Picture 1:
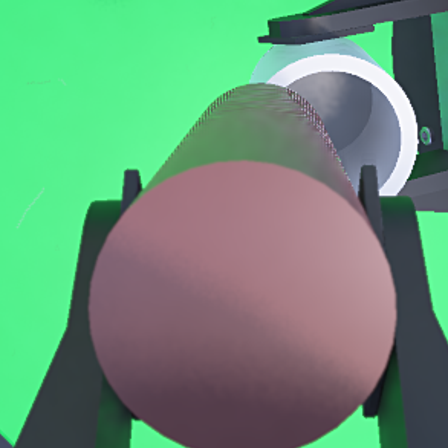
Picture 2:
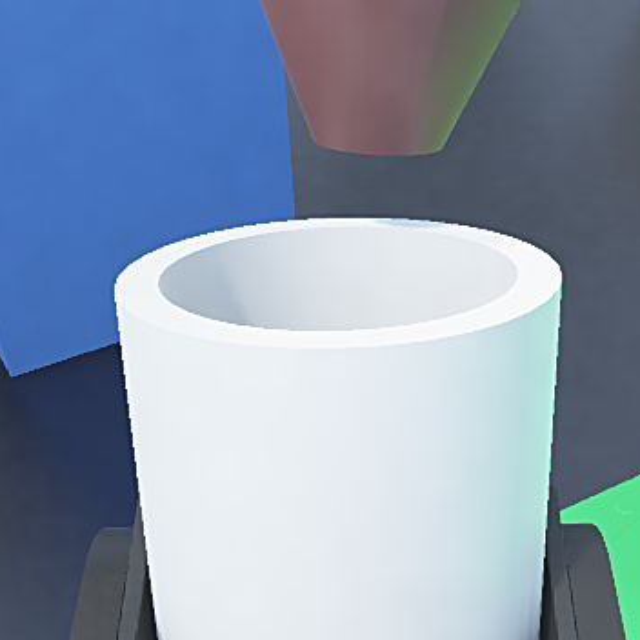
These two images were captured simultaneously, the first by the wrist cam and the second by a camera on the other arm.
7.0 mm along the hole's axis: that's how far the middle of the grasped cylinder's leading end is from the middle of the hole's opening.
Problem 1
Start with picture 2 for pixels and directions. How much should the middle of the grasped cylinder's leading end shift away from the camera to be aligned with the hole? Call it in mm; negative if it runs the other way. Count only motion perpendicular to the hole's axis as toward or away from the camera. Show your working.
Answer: Picture 2: leading end at (377, 143), hole at (337, 271)
Picture 1: leading end at (261, 140), hole at (330, 141)
Let g be the gap along the axis, d the offset away from picture 2's camera, and s the offset to the right in picture 2
s ≈ 3.3 mm
In picture 2 it looks 10.2 mm out along the axis: 0.96 g + 0.28 d - 0.01 s = 10.2
In picture 1 it looks -11.6 mm across the axis (right is positive): -0.98 d + 0.21 s = -11.6
Solving: g = 7.0 mm, d = 12.5 mm
=> -12.5
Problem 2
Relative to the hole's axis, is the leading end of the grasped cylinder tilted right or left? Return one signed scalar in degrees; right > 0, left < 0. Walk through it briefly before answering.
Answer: Leading end at (377, 143)
10 mm back along its center line: (385, 11)
If it were straight, that would be at (375, 11)
The difference has a component of 10.0 px right
At about 12.86 px/mm, that's 10.0 / 12.86 = 0.8 mm
Its tail end leans asin(0.8 / 10) = 5° that way, so its leading end points left
=> -5
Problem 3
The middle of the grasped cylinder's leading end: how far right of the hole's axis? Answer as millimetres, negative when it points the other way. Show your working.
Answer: Leading end at (377, 143), hole at (337, 271)
Gap along the axis ≈ 7.0 mm
Pushed straight in, it lands at (378, 227)
Its miss has a component of 41.7 px right
Scale that way ≈ 12.58 px/mm
Offset = 41.7 / 12.58 = 3.3 mm
=> 3.3
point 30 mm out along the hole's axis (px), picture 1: (344, 181)
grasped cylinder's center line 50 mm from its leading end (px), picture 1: (255, 192)
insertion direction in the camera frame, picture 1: [0.01, -0.19, 0.98]
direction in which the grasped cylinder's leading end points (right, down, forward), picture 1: [0.03, -0.11, 0.99]
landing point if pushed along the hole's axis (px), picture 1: (261, 132)
